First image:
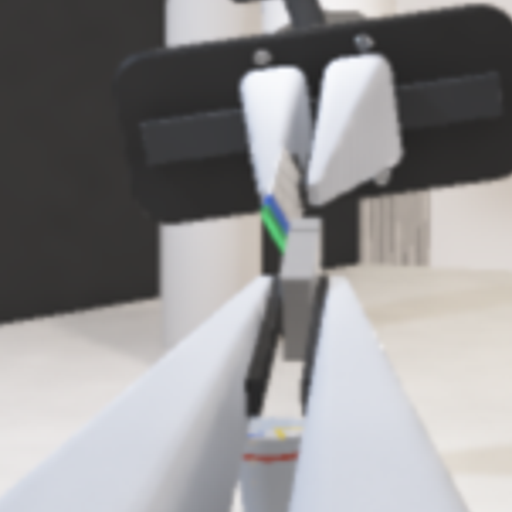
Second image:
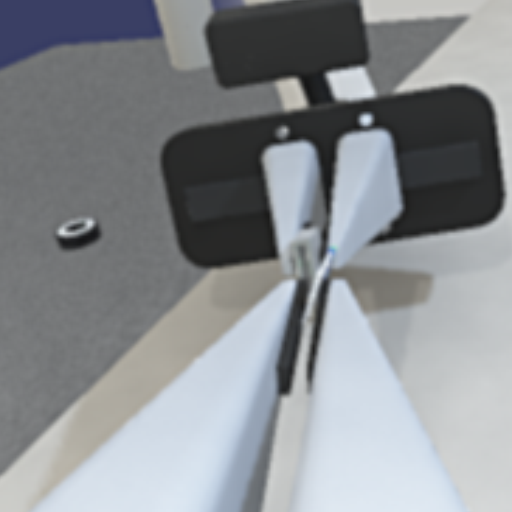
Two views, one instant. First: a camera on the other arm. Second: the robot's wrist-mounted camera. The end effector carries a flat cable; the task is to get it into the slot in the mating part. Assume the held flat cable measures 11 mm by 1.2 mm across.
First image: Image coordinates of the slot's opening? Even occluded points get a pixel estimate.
(306, 256)
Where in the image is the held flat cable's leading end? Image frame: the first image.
(278, 238)
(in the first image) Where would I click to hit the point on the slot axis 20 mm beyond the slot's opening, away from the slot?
(313, 213)
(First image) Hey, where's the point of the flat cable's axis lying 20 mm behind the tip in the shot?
(286, 198)
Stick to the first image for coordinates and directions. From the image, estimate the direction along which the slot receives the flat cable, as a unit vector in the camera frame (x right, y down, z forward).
[0.00, 0.38, -0.92]
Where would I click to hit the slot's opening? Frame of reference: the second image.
(305, 269)
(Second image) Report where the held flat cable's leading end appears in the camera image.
(326, 268)
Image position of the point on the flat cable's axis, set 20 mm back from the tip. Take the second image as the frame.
(319, 283)
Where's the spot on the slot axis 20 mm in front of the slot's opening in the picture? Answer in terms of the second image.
(296, 283)
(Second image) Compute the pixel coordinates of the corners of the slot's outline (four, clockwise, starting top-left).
(298, 246), (304, 245), (312, 292), (306, 293)
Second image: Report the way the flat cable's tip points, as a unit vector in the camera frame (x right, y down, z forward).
[0.01, -0.11, 0.99]
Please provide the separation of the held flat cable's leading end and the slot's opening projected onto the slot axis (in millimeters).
7
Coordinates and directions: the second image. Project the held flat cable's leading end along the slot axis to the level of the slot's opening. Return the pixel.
(329, 264)
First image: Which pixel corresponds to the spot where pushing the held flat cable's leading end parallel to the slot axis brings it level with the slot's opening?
(274, 254)
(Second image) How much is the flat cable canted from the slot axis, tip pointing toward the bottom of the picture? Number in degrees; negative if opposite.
0
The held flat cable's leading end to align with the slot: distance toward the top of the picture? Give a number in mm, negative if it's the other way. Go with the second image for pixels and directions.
-1
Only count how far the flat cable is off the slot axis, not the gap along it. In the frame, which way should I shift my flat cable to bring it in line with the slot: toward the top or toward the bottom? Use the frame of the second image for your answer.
bottom
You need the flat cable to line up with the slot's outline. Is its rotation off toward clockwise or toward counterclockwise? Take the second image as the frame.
It's off toward clockwise.
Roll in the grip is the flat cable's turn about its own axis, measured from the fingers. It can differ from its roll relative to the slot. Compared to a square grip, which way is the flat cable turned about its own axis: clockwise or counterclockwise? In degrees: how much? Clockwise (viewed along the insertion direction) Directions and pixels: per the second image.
19 degrees clockwise
